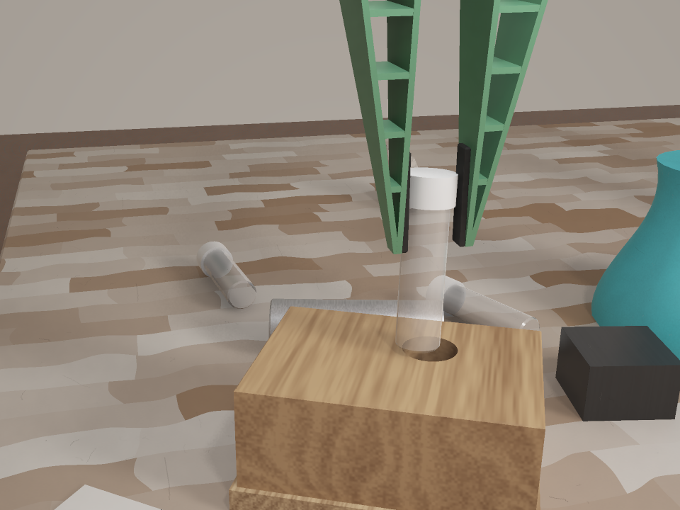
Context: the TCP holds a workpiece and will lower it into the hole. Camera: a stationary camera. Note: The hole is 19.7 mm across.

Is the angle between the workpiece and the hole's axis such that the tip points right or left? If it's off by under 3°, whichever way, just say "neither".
neither
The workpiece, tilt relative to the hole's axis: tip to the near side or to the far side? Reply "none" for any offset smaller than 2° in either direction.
Near side
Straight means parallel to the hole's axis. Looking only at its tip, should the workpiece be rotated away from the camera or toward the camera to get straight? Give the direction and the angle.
Away from the camera, 4°
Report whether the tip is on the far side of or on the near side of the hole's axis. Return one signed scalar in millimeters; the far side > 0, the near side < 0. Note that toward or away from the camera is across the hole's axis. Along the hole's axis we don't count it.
-2
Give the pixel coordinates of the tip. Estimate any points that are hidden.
(417, 345)
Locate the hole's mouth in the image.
(429, 348)
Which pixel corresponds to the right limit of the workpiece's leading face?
(437, 346)
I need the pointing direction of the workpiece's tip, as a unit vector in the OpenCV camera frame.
[-0.04, 0.96, 0.28]
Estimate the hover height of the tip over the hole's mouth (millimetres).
2 mm
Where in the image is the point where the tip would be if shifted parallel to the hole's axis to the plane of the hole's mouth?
(417, 350)
